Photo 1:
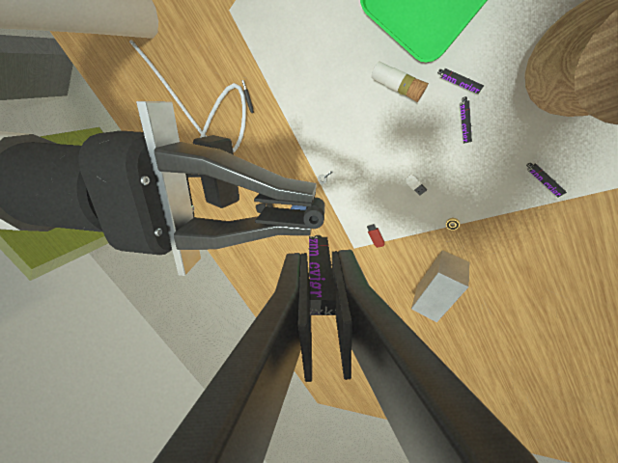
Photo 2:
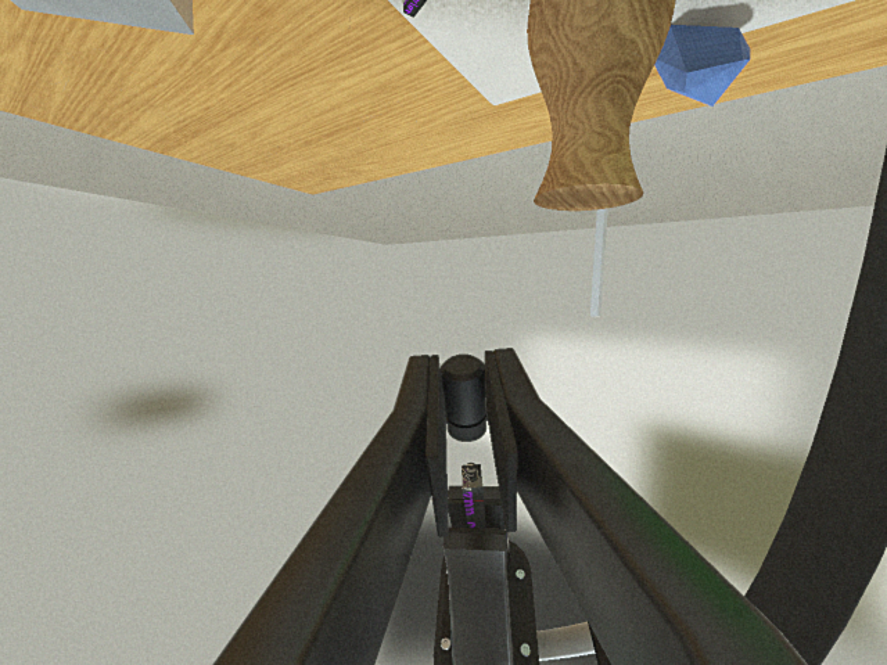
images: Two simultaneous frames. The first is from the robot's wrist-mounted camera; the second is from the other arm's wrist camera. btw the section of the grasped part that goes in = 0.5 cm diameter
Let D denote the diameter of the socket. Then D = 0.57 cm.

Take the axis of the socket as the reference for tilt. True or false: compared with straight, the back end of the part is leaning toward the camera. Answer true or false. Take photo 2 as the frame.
false
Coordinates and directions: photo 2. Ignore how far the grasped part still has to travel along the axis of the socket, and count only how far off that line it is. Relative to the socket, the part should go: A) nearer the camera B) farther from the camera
A
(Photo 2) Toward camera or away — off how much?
3.4 mm away from the camera.
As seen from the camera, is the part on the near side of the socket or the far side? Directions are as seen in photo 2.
far
